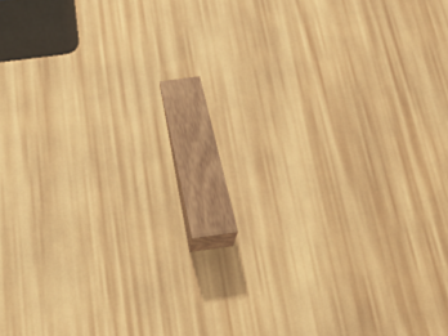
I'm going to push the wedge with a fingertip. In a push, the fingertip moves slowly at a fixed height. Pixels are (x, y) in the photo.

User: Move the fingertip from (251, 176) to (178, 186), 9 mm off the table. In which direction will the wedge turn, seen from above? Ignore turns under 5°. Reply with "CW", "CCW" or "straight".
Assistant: CW
